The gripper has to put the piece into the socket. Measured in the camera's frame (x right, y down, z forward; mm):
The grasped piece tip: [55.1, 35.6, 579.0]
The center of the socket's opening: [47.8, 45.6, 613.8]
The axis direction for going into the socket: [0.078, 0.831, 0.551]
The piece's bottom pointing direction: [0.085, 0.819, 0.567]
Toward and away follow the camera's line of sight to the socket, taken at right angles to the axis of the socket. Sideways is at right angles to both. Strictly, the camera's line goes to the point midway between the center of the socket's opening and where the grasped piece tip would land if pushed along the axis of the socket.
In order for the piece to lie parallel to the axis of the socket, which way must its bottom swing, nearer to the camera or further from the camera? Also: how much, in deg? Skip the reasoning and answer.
nearer, 1°

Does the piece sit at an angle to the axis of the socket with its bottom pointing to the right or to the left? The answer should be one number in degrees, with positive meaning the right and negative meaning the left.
0

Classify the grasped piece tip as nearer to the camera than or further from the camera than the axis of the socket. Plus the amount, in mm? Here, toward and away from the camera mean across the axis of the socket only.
nearer, 23.0 mm

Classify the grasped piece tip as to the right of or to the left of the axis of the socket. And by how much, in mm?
right, 10.5 mm
